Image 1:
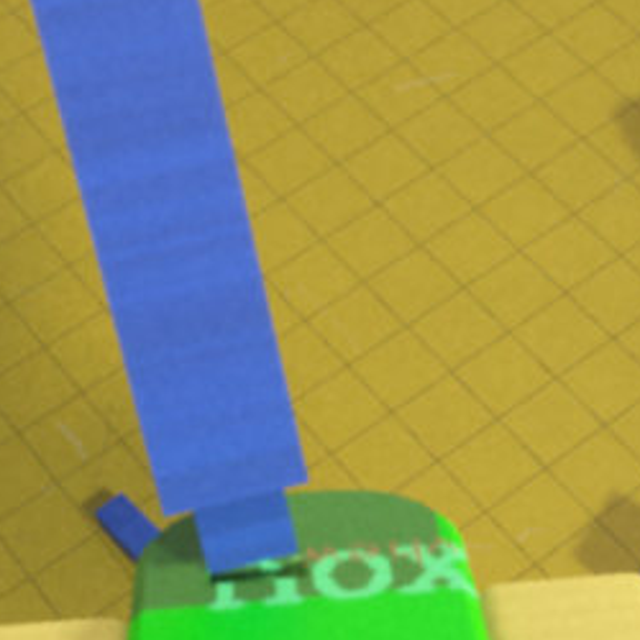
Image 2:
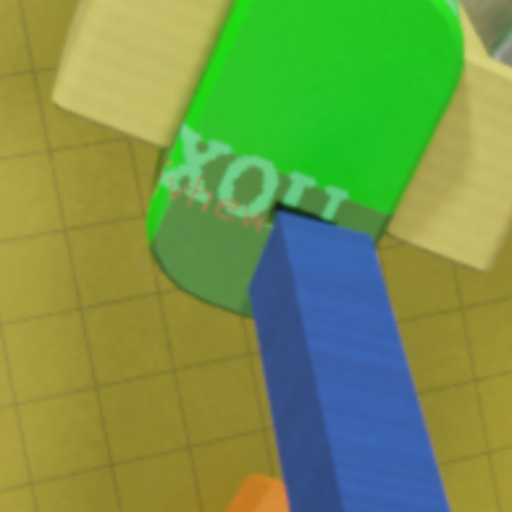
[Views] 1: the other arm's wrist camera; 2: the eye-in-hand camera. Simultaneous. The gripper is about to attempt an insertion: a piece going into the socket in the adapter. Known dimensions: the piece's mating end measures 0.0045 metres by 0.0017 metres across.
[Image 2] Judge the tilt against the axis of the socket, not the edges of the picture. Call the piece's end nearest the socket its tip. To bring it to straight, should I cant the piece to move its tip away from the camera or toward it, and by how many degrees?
Tip away from the camera, 4°
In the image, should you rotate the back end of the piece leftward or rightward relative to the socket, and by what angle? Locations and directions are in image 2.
Leftward, 7°
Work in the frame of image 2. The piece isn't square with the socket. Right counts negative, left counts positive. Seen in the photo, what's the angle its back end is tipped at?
-7°
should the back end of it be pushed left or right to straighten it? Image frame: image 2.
left
